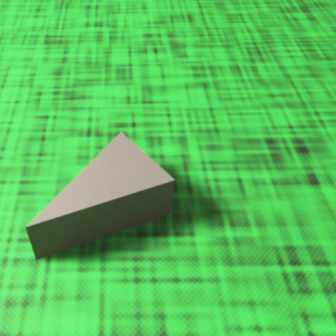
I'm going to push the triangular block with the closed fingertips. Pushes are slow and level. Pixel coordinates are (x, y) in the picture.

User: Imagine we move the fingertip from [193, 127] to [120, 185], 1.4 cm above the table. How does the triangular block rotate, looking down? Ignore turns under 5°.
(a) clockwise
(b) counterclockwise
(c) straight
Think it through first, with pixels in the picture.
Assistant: In the picture, it goes mostly left.
The center of mass is at [110, 194].
The push's line passes through the center of mass.
Pushing left, through the center of mass, slides it with almost no turn.
Answer: c
